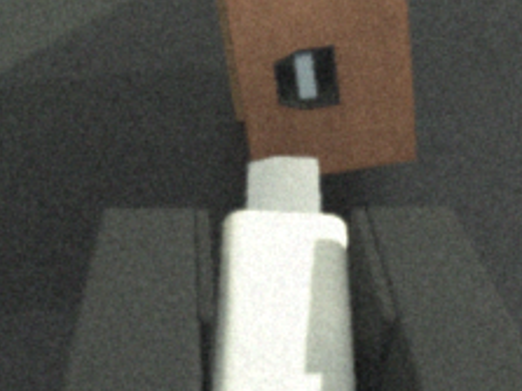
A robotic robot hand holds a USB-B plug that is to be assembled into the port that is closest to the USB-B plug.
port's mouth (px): [306, 79]
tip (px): [281, 183]
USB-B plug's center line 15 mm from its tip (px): [280, 284]
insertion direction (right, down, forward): [-0.03, -0.56, 0.83]
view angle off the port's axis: 27°
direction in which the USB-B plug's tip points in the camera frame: [0.06, -0.68, 0.73]
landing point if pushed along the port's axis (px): [260, 72]
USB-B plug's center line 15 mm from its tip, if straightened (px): [295, 266]
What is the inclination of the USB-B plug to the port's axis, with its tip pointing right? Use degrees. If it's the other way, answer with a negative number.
+7
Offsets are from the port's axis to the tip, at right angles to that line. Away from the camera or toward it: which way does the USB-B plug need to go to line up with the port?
away
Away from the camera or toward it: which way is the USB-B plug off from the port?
toward
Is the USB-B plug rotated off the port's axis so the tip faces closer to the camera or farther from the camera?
closer
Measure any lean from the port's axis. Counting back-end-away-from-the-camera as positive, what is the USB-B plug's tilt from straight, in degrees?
7 degrees
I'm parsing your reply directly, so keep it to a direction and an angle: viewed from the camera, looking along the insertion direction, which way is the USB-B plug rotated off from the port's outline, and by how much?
clockwise 10°
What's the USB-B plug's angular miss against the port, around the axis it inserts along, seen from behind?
10 degrees clockwise
